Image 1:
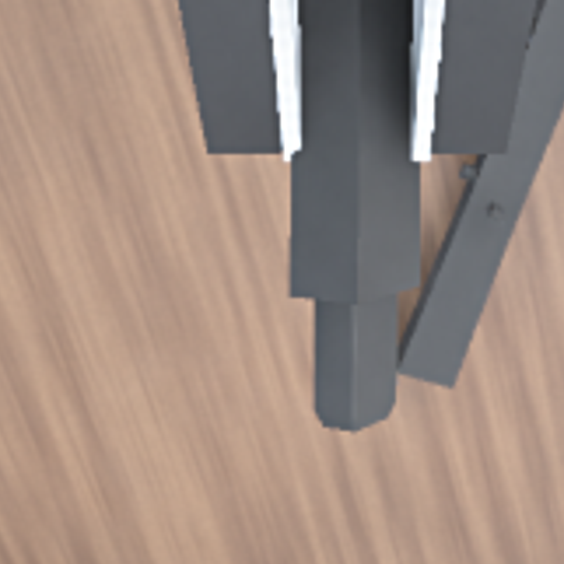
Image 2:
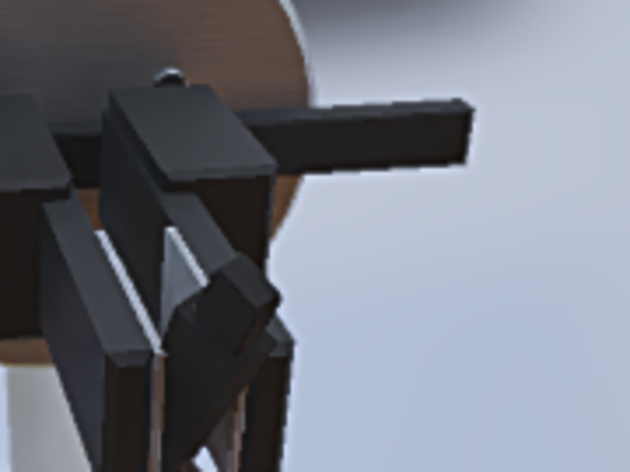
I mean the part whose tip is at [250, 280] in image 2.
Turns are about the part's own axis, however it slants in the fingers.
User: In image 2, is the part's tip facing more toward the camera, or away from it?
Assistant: Toward
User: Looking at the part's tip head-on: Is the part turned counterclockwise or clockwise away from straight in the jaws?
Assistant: Counterclockwise
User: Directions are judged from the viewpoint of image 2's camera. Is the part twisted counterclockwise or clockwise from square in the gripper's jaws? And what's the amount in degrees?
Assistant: Counterclockwise, 31 degrees
